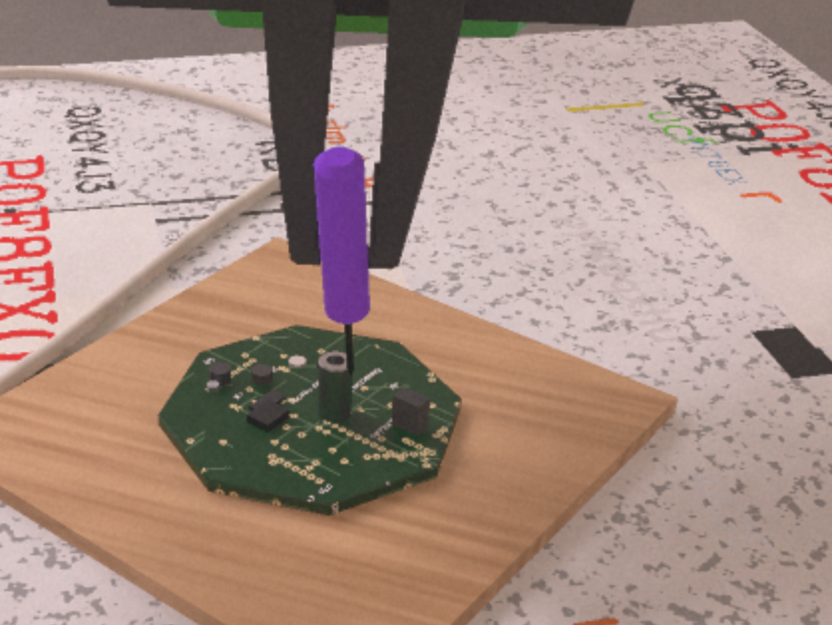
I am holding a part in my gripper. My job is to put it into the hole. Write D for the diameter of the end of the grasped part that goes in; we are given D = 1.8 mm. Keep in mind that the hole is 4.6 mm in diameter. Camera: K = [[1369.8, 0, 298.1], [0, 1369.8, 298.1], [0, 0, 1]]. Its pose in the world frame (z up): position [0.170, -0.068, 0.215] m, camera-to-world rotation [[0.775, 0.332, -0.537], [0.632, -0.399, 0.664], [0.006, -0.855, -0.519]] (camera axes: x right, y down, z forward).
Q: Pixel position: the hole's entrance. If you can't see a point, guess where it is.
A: [335, 360]
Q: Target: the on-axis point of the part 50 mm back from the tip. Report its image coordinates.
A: [342, 221]
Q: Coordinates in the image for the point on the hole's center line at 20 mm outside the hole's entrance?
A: [337, 291]
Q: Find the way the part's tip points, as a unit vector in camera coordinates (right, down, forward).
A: [0.06, 0.70, 0.71]
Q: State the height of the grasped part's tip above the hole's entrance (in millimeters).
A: 3.5 mm
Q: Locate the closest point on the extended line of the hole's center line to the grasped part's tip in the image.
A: [336, 348]
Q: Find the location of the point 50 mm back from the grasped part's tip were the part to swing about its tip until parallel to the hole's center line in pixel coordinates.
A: [356, 188]
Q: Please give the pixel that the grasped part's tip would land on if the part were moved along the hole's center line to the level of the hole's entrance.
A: [350, 387]
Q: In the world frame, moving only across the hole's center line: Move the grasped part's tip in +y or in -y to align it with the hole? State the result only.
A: +y
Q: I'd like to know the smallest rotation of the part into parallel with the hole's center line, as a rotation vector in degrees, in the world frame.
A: [-14, -6, 0]
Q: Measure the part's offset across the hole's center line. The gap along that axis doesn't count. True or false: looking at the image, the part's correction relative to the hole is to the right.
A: False
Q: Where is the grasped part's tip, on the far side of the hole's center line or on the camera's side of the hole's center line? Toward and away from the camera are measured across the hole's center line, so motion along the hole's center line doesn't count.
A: Camera's side
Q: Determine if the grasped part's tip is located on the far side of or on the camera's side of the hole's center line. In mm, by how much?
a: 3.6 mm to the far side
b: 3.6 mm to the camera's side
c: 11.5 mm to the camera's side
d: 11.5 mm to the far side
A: c
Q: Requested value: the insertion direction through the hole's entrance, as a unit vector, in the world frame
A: [0.00, 0.00, -1.00]
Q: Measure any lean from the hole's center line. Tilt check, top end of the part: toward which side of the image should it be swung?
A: Right
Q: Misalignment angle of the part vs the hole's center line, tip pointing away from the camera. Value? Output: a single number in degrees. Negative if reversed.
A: +14
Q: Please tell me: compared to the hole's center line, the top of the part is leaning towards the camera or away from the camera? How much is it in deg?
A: Towards, 14°
